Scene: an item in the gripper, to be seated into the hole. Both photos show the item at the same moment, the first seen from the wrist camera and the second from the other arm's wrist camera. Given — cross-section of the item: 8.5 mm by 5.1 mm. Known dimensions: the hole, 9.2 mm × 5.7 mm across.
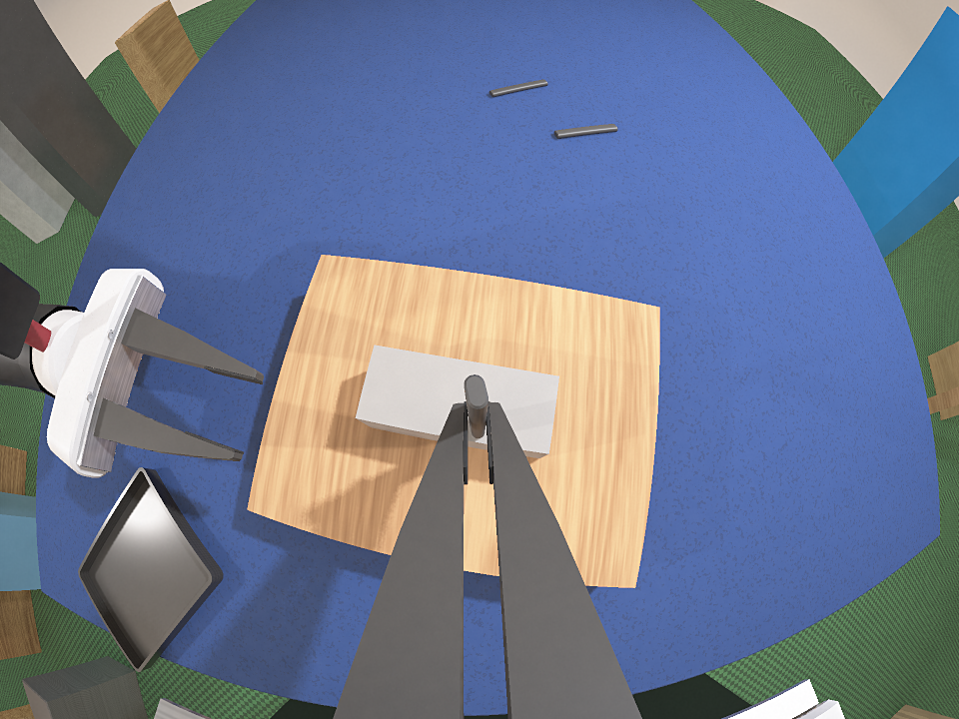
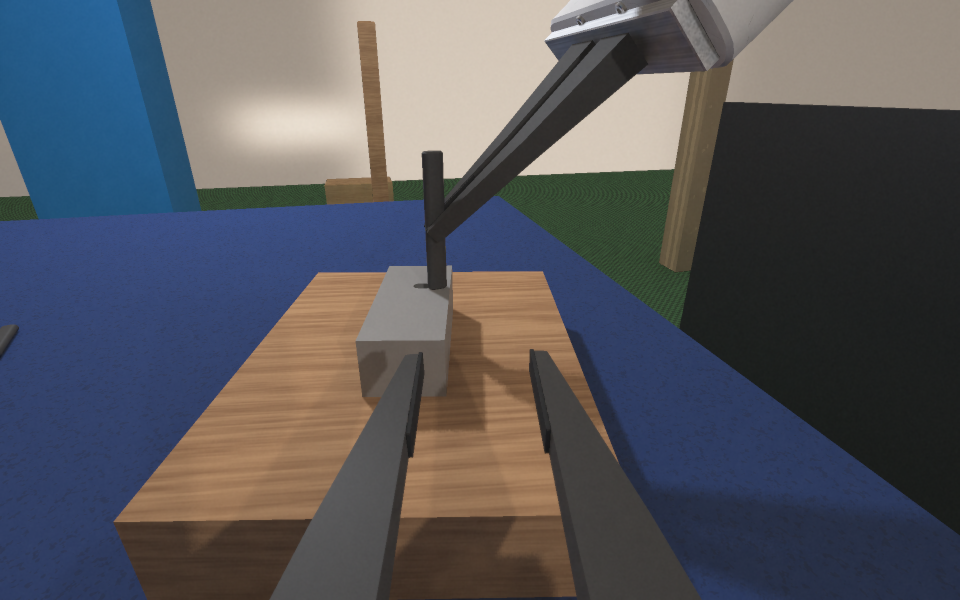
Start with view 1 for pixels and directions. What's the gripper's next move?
Twist the item 23° clockwise, as seen from its top. Move the item 3.7 mm right and 5.8 mm up in the image. Then guide it straight in.
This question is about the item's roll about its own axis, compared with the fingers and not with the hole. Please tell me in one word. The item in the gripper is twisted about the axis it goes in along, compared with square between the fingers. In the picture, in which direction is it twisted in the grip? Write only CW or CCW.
CCW
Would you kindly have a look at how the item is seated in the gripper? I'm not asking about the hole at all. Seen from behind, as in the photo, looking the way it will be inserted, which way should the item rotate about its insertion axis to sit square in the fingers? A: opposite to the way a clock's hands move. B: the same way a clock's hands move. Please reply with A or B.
B
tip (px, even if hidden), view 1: (477, 427)
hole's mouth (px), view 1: (486, 412)
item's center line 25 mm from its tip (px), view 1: (476, 416)
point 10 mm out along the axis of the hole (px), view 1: (487, 407)
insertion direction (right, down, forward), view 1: [0.00, 0.32, 0.95]
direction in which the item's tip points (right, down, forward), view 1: [0.00, 0.32, 0.95]
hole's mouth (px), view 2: (423, 285)
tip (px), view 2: (437, 287)
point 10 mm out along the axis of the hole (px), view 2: (422, 264)
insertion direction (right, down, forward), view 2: [0.00, 0.91, 0.41]
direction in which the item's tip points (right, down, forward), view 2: [0.00, 0.91, 0.41]
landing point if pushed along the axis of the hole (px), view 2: (437, 287)
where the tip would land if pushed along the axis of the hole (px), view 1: (477, 427)
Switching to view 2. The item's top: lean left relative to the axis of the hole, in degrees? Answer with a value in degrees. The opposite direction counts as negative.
0
